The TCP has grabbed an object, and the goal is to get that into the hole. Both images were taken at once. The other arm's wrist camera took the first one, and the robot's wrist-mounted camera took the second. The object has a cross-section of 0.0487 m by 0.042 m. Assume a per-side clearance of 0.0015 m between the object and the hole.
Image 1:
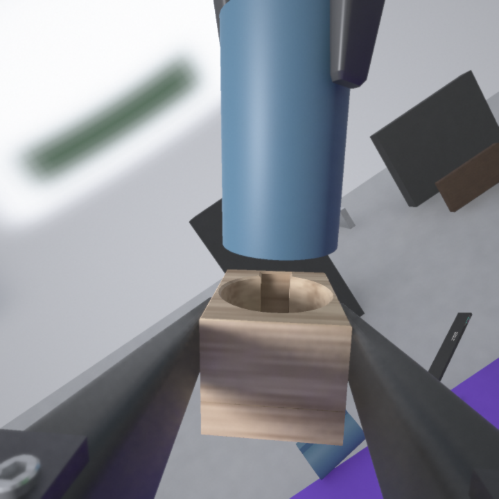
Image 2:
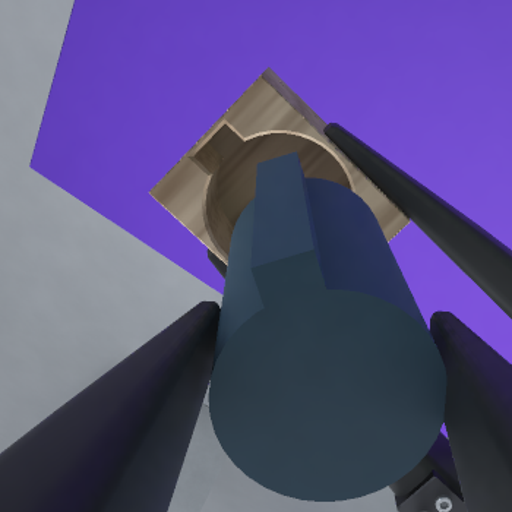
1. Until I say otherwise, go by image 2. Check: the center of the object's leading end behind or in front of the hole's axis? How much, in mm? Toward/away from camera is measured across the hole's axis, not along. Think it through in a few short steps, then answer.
Image 2: leading end at [306, 251], hole at [279, 207]
Image 1: leading end at [279, 242], hole at [275, 291]
Let g be the gap along the axis, d the offset away from image 2's camera, and s the offset to the right in image 2
s ≈ 8.8 mm
In image 2 it looks 10.8 mm out along the axis: 0.25 g + 0.97 d - 0.08 s = 10.8
In image 1 it looks 17.8 mm out along the axis: 0.95 g - 0.21 d - 0.24 s = 17.8
Solving: g = 22.3 mm, d = 6.1 mm
Answer: Behind, 6.1 mm
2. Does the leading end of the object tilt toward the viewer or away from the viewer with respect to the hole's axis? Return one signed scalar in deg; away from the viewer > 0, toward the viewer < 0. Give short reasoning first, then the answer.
Leading end at [306, 251]
50 mm back along its center line: [319, 337]
If it were straight, that would be at [307, 326]
The difference has a component of 10.6 px away from the viewer
At about 4.53 px/mm, that's 10.6 / 4.53 = 2.3 mm
Its tail end leans asin(2.3 / 50) = 3° that way, so its leading end points toward the viewer
Answer: -3
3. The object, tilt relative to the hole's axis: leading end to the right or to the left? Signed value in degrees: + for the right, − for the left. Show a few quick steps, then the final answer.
Leading end at [306, 251]
50 mm back along its center line: [319, 337]
If it were straight, that would be at [307, 326]
The difference has a component of 13.4 px to the right
At about 4.87 px/mm, that's 13.4 / 4.87 = 2.8 mm
Its tail end leans asin(2.8 / 50) = 3° that way, so its leading end points to the left
Answer: -3
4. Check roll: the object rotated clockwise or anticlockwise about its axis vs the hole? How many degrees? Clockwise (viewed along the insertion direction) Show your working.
Across its leading end, its midline runs from [234, 272] to [380, 229]
Matched to the hole, that would run from [254, 302] to [361, 198]
So it's rolled about 29° clockwise
Answer: Clockwise, 29 deg
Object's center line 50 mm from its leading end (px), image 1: [284, 97]
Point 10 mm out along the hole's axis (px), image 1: [275, 267]
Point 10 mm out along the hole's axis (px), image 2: [278, 215]
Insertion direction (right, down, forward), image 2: [0.03, -0.22, 0.98]
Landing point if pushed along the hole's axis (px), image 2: [306, 228]
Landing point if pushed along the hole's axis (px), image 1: [277, 300]
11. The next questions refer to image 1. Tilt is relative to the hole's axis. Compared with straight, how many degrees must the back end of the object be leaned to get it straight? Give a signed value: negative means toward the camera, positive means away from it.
+4°
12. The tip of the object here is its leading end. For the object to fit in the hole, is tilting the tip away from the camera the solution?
No
